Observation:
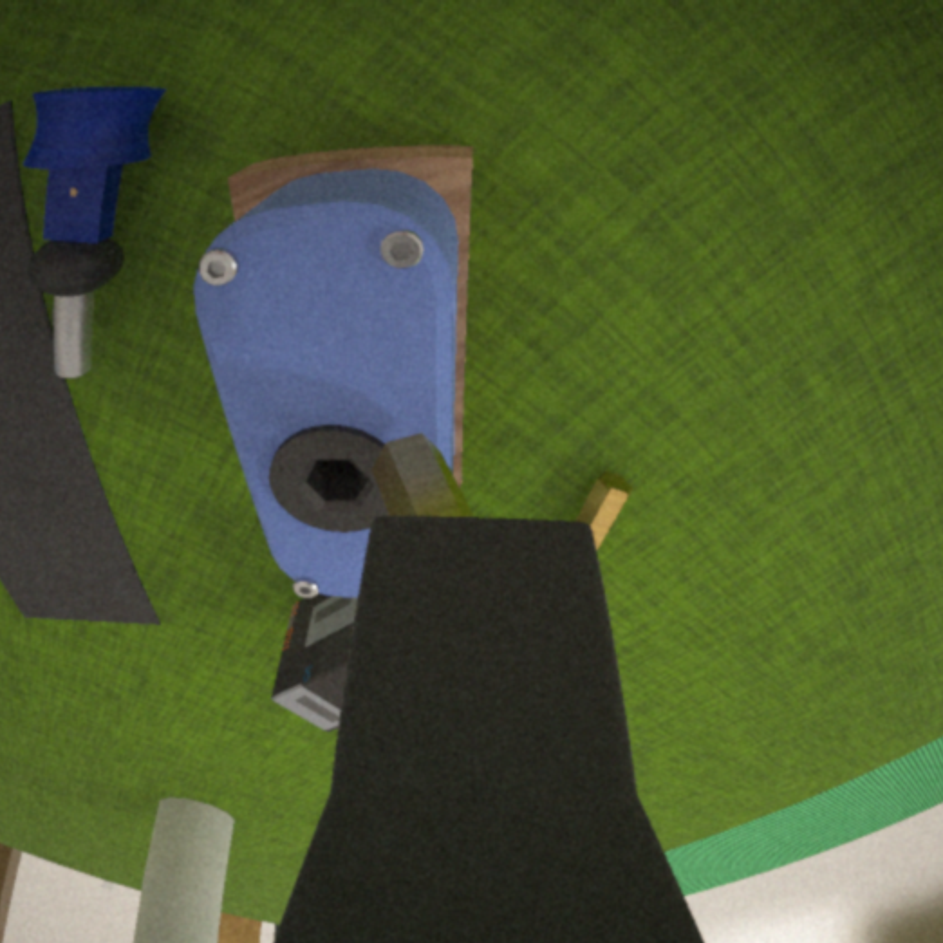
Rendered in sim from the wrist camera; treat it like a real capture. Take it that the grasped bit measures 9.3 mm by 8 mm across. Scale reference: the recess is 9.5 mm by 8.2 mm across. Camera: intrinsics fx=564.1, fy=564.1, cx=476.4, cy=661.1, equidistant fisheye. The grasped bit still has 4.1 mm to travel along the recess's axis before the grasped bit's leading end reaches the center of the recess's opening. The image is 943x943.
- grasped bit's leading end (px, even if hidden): (405, 457)
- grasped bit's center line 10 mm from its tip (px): (429, 511)
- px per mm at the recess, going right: 6.8
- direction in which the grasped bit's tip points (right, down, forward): [-0.36, -0.85, 0.39]
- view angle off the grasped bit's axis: 45 deg
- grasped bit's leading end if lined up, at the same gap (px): (330, 504)
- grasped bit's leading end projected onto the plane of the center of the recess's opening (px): (407, 438)

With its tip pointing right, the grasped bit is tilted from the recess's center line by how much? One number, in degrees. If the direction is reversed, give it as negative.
-22

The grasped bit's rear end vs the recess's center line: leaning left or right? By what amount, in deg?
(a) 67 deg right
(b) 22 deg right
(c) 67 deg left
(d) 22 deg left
b

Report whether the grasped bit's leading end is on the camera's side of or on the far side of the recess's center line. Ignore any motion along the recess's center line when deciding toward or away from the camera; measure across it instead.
camera's side

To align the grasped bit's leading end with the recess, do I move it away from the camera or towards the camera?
away

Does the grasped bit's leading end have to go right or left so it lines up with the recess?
left
